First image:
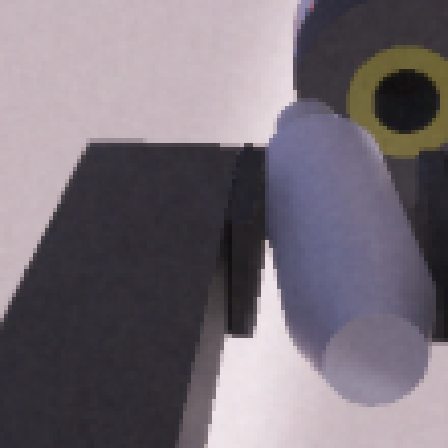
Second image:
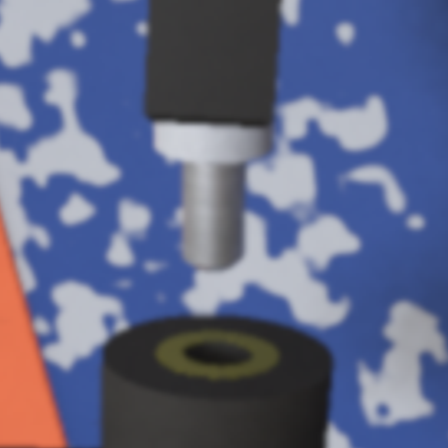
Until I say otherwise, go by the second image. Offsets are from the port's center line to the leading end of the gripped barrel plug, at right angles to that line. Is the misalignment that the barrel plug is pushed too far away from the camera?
Yes
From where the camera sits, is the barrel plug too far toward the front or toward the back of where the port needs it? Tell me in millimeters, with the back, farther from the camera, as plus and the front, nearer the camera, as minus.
+8.9 mm
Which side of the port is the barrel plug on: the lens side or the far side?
the far side
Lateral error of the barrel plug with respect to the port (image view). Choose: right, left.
Left
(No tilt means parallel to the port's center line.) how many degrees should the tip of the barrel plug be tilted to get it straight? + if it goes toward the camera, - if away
+5°
